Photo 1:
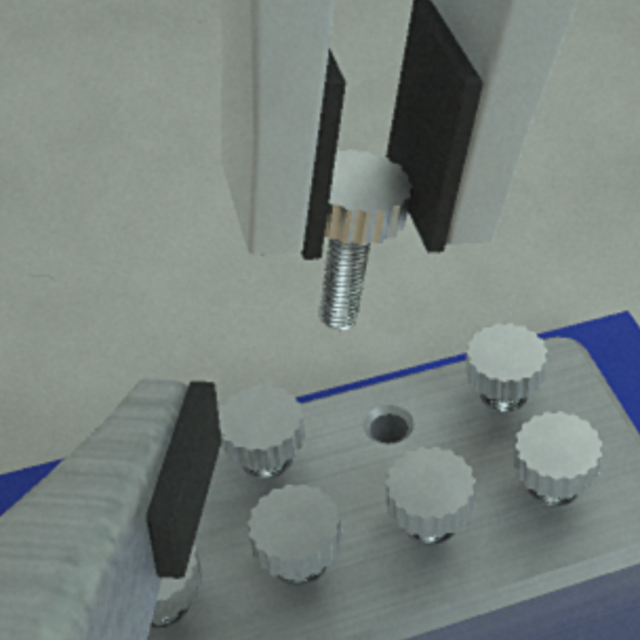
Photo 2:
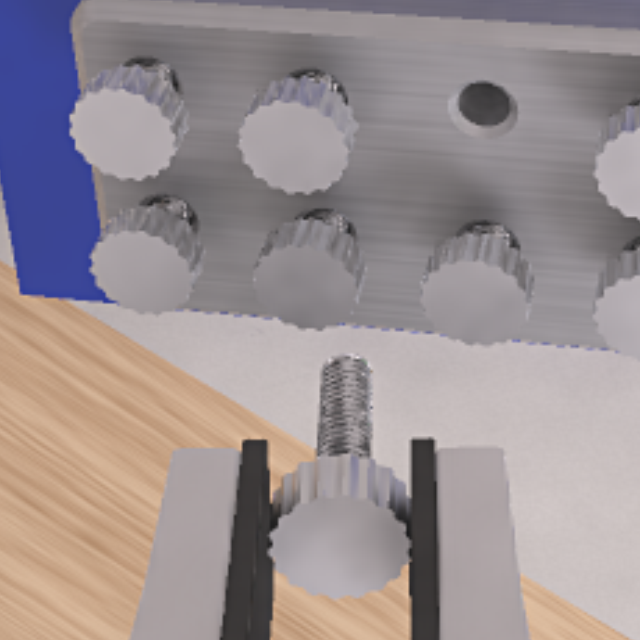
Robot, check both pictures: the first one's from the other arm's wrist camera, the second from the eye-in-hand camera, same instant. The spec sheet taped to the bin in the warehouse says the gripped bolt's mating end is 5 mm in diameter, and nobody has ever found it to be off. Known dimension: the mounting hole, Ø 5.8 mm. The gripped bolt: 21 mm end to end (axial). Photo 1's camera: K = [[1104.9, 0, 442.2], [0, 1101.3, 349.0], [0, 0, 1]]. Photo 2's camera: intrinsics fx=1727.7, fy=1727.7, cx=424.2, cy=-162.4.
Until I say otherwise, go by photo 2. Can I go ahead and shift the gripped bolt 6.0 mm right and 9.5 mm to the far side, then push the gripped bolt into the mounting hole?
Not yet. That move goes the wrong way. Swing the gripped bolt's rear end 10° left and 3° to the far side, pivoting on its tip. Move the gripped bolt 6.0 mm right and 9.5 mm to the near side. Then slide it straight in.
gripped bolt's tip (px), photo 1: [337, 317]
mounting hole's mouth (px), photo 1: [388, 424]
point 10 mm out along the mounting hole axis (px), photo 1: [386, 380]
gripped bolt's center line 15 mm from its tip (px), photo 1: [353, 219]
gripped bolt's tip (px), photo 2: [347, 372]
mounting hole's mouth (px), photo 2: [483, 109]
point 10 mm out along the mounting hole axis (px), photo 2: [468, 165]
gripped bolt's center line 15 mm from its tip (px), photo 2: [342, 496]
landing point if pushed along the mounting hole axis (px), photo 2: [411, 161]
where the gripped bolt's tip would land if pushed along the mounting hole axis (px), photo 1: [351, 477]
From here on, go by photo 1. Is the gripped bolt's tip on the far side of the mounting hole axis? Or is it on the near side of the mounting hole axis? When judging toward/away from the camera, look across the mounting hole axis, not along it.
near side
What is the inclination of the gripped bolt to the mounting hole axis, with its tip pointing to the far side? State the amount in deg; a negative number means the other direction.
-3
